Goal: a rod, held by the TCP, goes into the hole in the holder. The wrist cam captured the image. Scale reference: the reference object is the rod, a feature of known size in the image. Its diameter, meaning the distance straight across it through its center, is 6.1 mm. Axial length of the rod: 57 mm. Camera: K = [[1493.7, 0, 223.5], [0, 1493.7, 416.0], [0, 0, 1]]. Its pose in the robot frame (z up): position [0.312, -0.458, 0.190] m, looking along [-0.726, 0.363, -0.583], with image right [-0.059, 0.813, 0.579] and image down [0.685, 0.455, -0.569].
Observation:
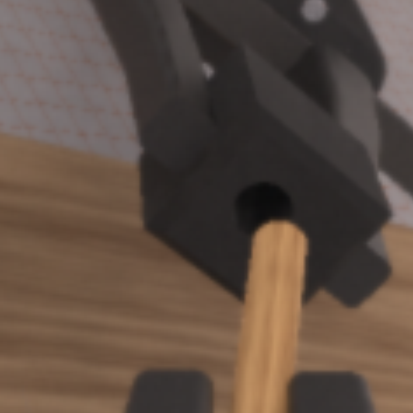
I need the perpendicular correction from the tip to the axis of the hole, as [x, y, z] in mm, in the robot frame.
[1.6, 5.7, -6.6]
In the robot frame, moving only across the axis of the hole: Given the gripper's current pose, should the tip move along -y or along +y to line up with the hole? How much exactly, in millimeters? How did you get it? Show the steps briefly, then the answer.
Move right ≈ -1.3 mm, along [-0.17, 0.66, 0.73]
Move farther from the camera ≈ 8.8 mm, along [0.15, 0.75, -0.64]
y: -1.3 × 0.66 + 8.8 × 0.75 = 5.7 mm
So: +y, 5.7 mm
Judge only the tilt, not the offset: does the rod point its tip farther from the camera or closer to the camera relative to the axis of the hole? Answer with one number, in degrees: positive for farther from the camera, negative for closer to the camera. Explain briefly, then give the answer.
If it were straight, the rod would be seen about 27° from end-on
It's seen about 34° from end-on
Its rear end leans 34 - 27 = 7° farther from the camera, so its tip points closer to the camera
So: -7
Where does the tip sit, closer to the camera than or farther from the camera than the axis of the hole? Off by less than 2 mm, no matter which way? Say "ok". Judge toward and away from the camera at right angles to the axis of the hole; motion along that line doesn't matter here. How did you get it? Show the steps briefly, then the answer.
Tip at (280, 240), hole at (262, 210)
Gap along the axis ≈ 27.5 mm
Pushed straight in, it lands at (257, 148)
Its miss has a component of 61.4 px closer to the camera
Scale that way ≈ 7.0 px/mm
Offset = 61.4 / 7.0 = 8.8 mm
So: closer
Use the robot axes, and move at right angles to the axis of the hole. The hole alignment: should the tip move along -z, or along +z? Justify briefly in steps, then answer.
Move right ≈ -1.3 mm, along [-0.17, 0.66, 0.73]
Move farther from the camera ≈ 8.8 mm, along [0.15, 0.75, -0.64]
z: -1.3 × 0.73 + 8.8 × -0.64 = -6.6 mm
So: -z
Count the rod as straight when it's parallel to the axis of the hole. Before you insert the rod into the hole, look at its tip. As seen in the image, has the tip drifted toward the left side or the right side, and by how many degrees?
The right side, 12 degrees
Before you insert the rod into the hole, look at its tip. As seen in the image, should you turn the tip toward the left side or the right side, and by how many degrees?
The left side, 12 degrees
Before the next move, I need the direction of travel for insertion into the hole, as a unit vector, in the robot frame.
[-0.97, 0.00, -0.23]
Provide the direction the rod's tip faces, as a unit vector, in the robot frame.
[-1.00, 0.05, -0.01]
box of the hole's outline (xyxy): [232, 182, 292, 238]
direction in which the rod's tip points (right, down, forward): [0.10, -0.65, 0.75]
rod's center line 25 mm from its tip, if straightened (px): (307, 348)
